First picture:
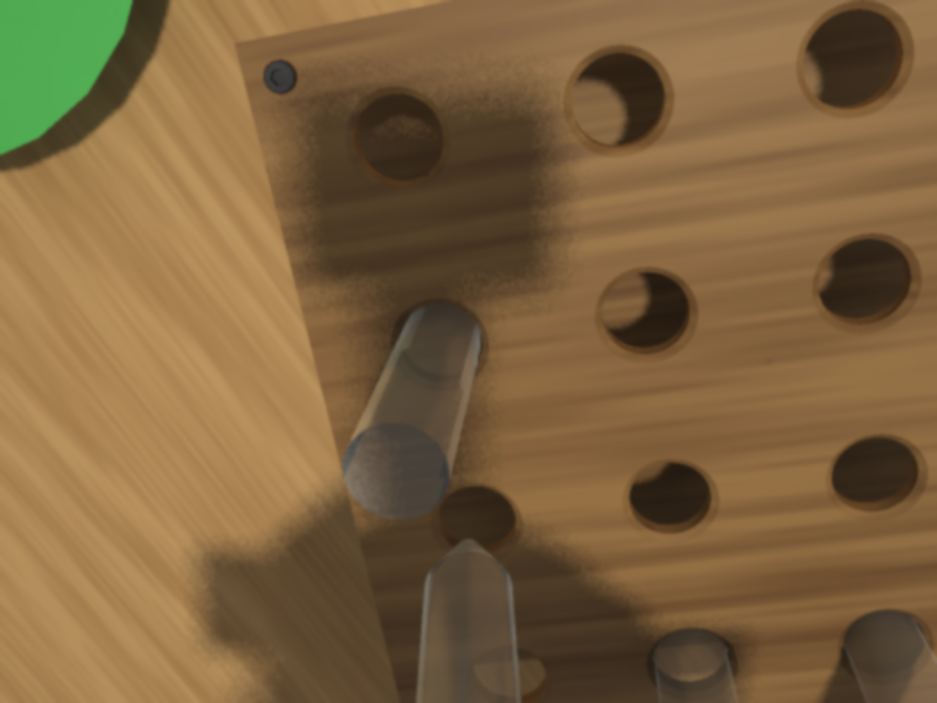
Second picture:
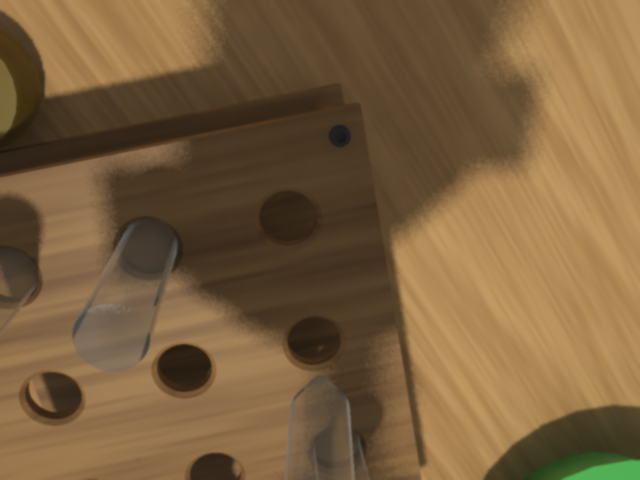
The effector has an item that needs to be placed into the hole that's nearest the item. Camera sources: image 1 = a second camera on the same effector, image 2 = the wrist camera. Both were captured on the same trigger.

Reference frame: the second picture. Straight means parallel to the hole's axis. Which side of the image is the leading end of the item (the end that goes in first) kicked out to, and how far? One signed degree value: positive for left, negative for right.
-5°
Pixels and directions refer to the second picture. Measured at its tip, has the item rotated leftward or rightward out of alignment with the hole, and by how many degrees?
Rightward, 5°
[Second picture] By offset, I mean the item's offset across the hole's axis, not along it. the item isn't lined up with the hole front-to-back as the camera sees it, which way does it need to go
forward, toward the camera
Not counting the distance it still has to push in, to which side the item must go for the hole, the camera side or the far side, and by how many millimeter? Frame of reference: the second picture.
To the camera side, 2.9 mm.
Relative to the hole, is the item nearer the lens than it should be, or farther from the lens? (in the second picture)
Farther
